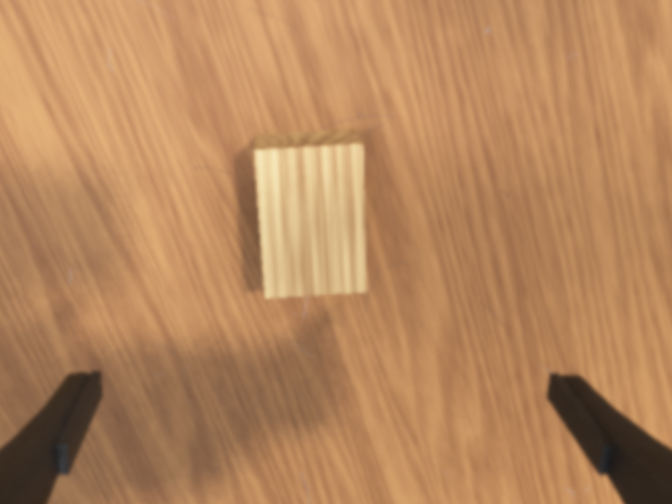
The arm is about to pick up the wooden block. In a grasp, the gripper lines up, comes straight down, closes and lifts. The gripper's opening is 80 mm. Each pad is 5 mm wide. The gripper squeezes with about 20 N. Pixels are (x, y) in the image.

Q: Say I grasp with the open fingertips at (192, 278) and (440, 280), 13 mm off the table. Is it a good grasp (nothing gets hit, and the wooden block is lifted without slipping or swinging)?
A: Yes
